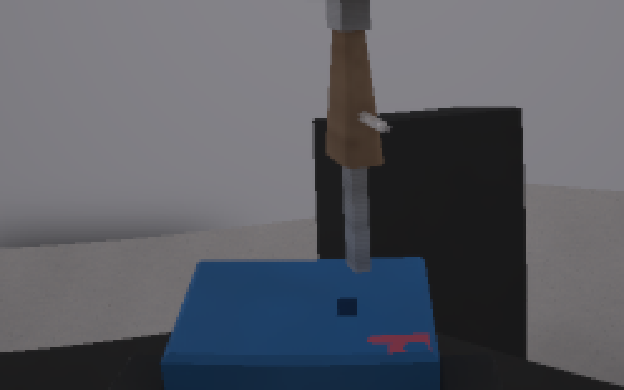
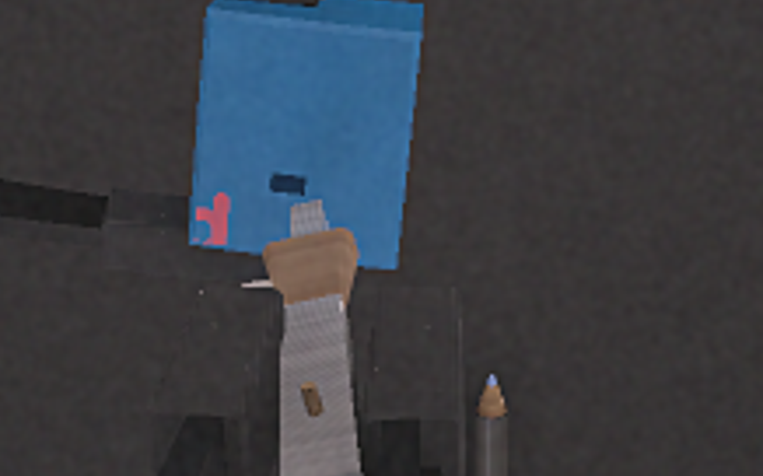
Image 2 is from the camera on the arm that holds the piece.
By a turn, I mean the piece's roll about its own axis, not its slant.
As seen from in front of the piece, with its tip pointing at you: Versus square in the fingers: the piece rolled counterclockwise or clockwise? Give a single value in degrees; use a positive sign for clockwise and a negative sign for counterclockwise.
11
